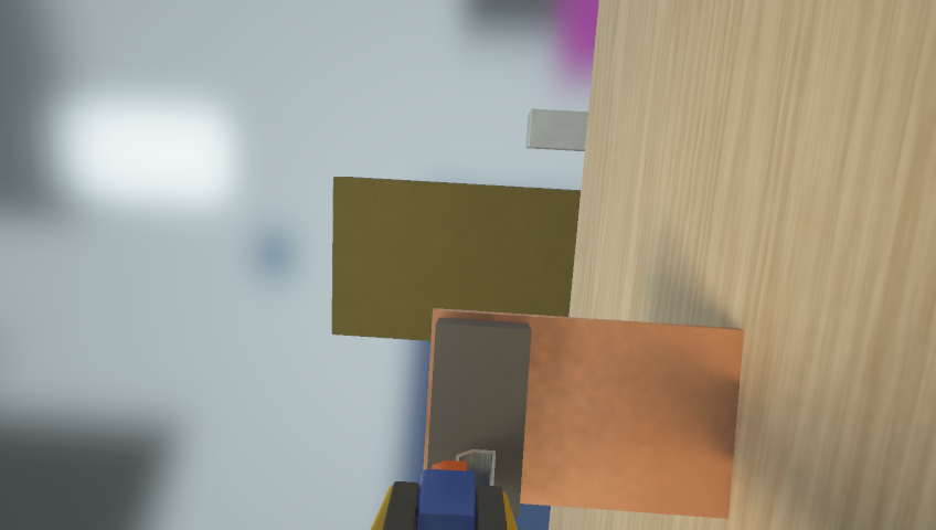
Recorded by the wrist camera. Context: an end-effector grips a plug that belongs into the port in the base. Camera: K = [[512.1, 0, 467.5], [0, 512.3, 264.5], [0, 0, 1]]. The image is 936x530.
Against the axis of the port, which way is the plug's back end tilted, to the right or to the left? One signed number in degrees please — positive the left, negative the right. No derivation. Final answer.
-3
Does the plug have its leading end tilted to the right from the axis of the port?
No
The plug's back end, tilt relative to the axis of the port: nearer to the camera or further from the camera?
Further
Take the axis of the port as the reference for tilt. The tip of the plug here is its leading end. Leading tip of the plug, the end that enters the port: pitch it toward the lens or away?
Away
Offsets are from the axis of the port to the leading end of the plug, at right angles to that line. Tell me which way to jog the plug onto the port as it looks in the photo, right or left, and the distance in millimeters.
Right, 8.2 millimeters
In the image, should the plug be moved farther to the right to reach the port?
Yes
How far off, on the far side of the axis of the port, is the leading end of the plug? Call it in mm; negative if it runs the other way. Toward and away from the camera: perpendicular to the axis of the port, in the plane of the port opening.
-1.2
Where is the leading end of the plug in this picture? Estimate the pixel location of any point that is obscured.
(448, 479)
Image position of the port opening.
(474, 472)
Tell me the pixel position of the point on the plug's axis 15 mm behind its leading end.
(446, 508)
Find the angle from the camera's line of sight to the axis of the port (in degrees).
24
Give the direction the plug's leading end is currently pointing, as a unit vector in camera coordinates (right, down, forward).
[-0.01, -0.15, 0.99]
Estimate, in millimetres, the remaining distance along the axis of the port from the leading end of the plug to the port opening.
9.3 mm
